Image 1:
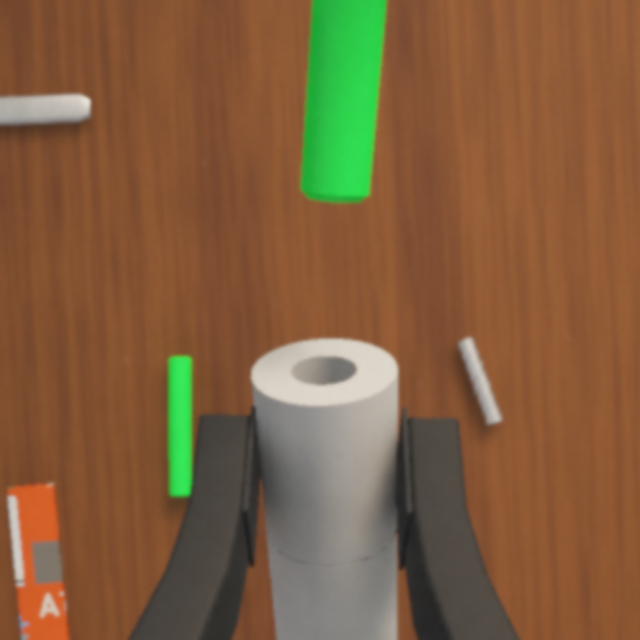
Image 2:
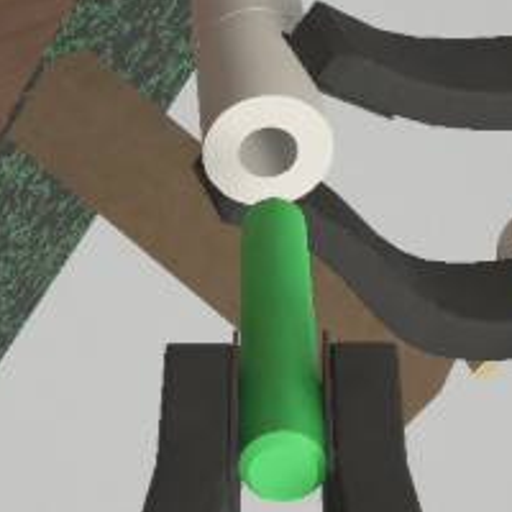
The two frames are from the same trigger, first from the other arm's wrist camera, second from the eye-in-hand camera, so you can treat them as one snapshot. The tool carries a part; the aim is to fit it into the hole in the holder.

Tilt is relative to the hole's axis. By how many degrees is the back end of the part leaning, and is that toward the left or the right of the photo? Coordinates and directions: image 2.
3°, toward the left.
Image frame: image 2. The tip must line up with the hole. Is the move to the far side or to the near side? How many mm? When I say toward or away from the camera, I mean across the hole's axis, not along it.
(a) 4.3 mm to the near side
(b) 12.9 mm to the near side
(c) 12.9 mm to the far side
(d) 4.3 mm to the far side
d
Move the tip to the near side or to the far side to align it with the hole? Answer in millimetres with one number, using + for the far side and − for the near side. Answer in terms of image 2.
4.3
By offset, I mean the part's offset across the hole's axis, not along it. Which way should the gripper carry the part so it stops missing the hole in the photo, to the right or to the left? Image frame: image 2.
It should carry it to the right.
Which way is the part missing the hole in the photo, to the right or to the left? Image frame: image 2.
It's missing it to the left.
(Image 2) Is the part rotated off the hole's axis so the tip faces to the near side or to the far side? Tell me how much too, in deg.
far side, 12°
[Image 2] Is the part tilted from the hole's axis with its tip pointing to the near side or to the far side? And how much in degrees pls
far side, 12°
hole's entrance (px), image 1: [324, 370]
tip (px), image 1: [334, 199]
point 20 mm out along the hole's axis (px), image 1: [318, 242]
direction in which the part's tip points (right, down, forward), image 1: [-0.07, 0.92, 0.38]
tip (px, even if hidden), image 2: [273, 223]
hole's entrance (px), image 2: [268, 152]
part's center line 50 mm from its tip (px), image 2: [281, 414]
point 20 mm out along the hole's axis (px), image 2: [279, 224]
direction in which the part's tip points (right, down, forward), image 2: [0.01, -0.54, 0.84]
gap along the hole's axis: 24.9 mm
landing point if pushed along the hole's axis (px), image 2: [259, 132]
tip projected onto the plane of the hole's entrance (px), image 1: [339, 359]
